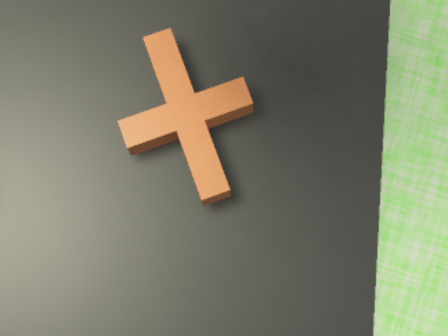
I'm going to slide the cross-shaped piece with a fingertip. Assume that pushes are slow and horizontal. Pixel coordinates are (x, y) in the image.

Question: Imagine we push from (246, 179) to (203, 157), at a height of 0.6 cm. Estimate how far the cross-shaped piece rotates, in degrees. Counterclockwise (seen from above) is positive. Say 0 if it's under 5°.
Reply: -19
